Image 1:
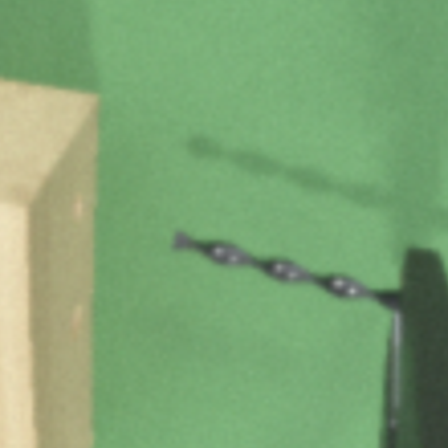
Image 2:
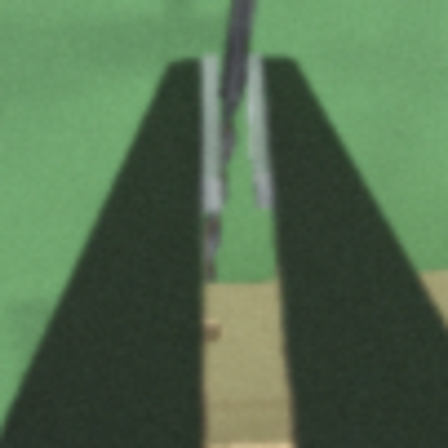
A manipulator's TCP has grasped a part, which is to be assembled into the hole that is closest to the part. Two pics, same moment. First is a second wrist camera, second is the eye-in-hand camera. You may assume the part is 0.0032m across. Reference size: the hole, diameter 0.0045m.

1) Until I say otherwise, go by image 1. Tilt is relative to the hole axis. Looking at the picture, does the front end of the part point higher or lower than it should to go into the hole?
higher
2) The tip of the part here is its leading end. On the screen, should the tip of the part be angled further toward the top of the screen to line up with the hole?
No
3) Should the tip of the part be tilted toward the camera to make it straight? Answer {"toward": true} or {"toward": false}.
{"toward": false}
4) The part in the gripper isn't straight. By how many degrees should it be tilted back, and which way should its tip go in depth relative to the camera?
5°, tip away from the camera
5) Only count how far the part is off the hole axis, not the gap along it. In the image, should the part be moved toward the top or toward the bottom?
Top
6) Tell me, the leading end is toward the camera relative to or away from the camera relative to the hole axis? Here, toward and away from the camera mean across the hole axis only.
toward
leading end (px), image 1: (174, 239)
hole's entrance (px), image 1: (77, 210)
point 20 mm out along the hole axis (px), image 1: (223, 234)
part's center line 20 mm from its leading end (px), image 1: (321, 281)
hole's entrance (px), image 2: (207, 331)
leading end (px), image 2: (204, 277)
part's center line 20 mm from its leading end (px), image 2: (220, 166)
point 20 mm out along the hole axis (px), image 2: (200, 232)
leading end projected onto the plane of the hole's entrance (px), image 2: (209, 344)
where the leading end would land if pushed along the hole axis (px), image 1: (71, 222)
